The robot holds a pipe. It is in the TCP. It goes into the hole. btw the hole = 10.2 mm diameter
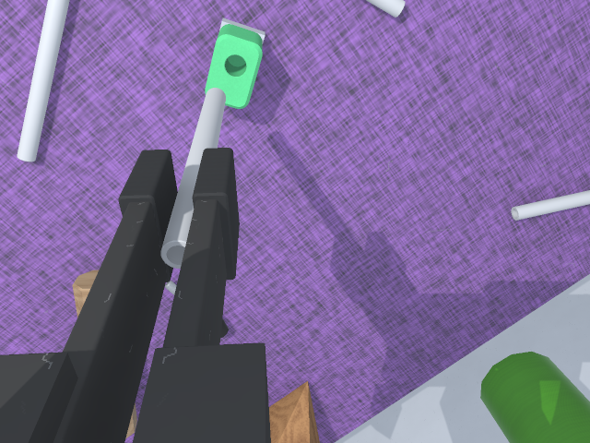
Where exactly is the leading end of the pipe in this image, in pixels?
[215, 97]
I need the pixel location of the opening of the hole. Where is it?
[235, 66]
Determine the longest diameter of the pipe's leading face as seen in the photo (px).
21 px
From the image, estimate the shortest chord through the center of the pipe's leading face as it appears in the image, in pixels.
19 px
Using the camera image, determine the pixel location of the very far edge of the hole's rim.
[233, 76]
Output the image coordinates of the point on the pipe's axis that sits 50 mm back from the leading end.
[204, 146]
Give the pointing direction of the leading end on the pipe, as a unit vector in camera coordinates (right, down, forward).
[-0.06, -0.56, 0.83]
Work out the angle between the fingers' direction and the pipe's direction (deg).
0.2°
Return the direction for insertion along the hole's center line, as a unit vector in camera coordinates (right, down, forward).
[-0.06, -0.56, 0.83]
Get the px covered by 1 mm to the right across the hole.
2.1
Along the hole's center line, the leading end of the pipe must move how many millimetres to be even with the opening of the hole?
26.3 mm
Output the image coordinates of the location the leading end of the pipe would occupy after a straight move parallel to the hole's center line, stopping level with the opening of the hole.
[220, 78]
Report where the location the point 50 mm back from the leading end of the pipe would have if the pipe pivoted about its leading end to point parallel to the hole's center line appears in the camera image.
[203, 146]
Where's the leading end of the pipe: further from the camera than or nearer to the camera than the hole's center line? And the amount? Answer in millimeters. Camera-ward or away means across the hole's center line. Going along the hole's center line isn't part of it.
further, 7.8 mm
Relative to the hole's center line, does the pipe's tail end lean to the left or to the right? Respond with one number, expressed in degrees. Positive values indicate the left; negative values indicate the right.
-0.2
